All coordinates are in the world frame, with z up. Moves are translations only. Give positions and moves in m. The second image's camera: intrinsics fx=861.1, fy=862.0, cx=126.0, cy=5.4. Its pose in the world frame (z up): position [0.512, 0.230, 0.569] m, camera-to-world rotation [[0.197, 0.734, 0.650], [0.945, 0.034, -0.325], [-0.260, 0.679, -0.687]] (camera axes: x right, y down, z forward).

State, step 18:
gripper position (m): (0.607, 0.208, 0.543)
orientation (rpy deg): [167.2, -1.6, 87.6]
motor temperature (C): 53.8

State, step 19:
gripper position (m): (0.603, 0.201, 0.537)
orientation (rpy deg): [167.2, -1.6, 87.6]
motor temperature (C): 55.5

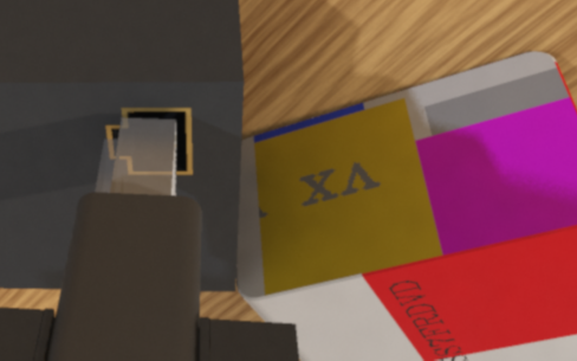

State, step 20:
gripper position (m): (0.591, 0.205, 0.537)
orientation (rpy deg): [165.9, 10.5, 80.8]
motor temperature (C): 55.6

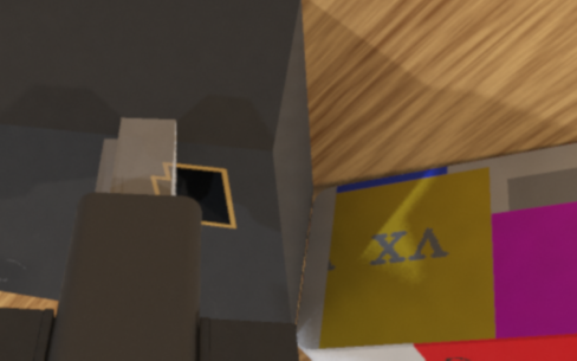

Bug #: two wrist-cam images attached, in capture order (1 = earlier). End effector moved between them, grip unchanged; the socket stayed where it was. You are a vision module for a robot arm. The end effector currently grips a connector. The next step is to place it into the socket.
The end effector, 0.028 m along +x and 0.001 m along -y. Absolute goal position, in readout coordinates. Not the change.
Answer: (0.619, 0.204, 0.537)
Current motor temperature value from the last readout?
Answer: 55.6 C
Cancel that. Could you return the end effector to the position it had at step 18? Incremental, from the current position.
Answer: (0.016, 0.003, 0.006)
